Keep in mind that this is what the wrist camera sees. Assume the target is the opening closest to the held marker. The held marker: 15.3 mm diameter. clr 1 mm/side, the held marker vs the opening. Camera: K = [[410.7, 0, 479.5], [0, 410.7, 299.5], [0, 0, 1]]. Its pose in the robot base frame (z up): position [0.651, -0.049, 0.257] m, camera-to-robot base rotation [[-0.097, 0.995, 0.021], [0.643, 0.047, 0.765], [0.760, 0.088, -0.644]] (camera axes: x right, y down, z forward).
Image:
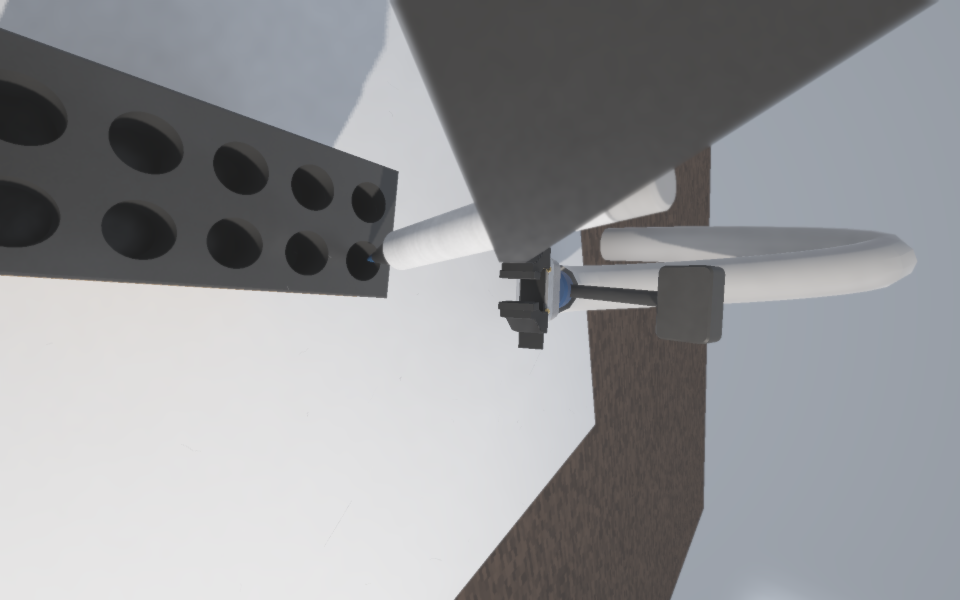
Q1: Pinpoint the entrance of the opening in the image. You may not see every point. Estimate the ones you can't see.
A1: [363, 261]
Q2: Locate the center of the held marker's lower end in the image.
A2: [368, 259]
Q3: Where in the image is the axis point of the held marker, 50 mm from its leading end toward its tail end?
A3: [446, 236]
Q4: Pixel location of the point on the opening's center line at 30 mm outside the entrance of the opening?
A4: [409, 263]
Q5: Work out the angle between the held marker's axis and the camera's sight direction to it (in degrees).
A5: 32°
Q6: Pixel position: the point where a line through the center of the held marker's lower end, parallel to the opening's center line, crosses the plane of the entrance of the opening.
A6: [363, 259]
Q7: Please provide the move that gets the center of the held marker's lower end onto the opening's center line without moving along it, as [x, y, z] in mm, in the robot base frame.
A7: [0.8, 0.5, 0.0]
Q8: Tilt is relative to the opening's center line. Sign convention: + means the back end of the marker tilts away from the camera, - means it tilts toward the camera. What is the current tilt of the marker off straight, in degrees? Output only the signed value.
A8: -4
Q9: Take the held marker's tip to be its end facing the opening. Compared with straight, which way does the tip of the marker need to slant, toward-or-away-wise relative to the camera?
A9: Toward the camera
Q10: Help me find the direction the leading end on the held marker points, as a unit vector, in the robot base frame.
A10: [0.16, 0.08, -0.98]
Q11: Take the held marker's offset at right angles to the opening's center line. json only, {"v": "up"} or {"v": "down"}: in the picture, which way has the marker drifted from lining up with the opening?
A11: {"v": "up"}
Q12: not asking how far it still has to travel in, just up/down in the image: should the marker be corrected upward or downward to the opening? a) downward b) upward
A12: a
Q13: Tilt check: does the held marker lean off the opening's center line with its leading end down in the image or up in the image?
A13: Down
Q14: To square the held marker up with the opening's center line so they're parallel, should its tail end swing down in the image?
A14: Yes
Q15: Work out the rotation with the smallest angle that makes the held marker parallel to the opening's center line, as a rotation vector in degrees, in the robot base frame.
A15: [-5, 9, 0]
